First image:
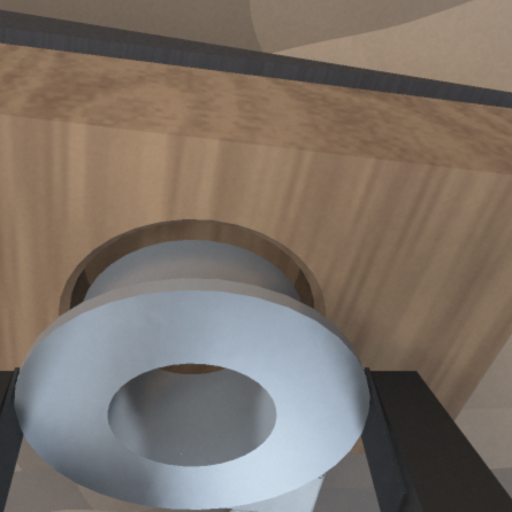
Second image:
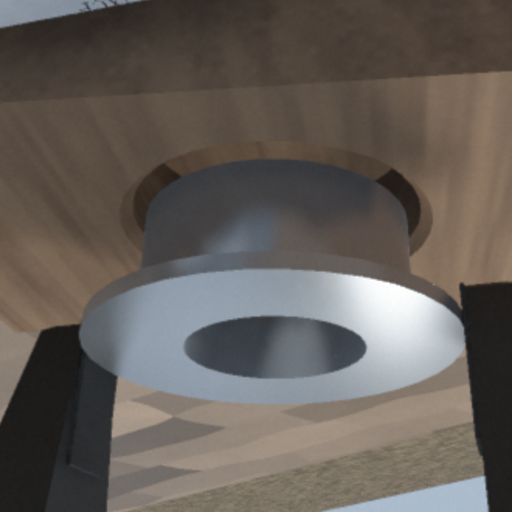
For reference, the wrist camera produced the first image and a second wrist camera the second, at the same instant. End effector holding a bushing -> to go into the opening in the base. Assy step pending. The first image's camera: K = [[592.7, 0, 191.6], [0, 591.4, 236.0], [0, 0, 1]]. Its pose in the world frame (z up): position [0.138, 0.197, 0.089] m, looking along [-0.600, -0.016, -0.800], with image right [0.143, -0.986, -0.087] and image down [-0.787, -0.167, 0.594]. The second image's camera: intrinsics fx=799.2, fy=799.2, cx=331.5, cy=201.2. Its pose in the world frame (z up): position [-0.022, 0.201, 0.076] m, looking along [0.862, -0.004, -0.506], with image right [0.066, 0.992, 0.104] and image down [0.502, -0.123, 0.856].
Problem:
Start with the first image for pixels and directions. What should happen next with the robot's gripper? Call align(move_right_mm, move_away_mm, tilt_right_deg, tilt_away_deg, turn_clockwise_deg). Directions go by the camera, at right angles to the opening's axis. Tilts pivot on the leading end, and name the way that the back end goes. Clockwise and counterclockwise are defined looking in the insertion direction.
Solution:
align(0.0, 0.0, 0, 0, 0)
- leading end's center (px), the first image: [192, 327]
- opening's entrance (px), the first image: [192, 326]
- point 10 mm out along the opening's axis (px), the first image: [192, 377]
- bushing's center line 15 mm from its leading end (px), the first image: [192, 408]
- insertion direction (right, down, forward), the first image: [0.00, -0.61, 0.80]
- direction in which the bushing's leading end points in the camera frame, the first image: [0.00, -0.61, 0.80]
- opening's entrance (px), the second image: [278, 228]
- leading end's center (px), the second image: [278, 229]
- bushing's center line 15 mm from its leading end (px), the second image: [275, 336]
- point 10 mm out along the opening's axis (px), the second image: [276, 297]
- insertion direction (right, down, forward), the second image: [-0.02, -0.86, 0.50]
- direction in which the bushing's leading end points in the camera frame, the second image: [-0.02, -0.86, 0.50]
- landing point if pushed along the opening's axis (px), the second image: [278, 228]
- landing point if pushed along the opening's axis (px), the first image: [192, 326]
